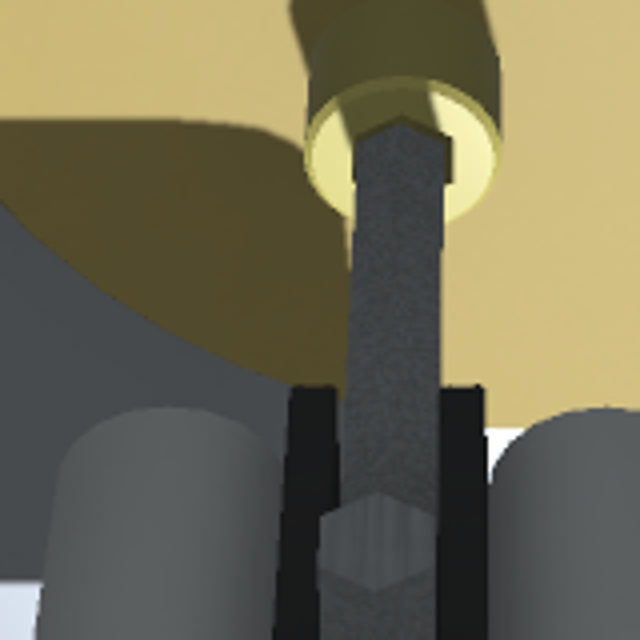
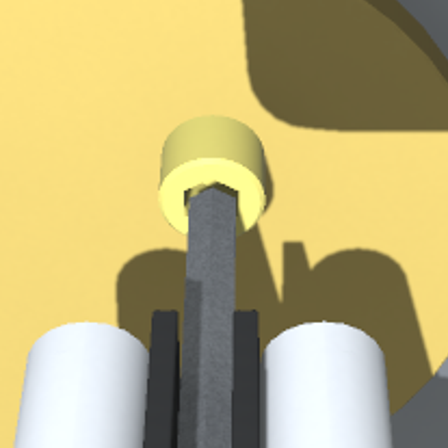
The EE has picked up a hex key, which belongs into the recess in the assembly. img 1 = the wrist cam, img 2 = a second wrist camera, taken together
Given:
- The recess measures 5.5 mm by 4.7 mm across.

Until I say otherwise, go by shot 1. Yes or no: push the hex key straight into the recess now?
Yes. It's lined up and straight, so slide it straight in.
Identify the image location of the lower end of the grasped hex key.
[400, 158]
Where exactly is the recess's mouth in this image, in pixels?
[402, 160]
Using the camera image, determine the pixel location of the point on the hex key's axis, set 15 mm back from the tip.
[394, 385]
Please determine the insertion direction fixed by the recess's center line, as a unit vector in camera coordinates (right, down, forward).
[0.00, -0.53, 0.85]
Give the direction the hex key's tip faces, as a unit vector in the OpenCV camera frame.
[0.00, -0.52, 0.85]
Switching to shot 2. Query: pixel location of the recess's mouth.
[211, 203]
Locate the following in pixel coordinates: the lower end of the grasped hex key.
[212, 206]
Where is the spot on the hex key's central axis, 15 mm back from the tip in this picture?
[209, 328]
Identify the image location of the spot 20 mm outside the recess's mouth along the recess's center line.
[206, 369]
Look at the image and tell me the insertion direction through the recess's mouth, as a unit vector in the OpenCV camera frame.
[0.00, -0.51, 0.86]
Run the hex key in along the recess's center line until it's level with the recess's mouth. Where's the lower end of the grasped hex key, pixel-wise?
[212, 205]
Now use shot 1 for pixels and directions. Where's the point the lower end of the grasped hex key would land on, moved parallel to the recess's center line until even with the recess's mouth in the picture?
[400, 156]
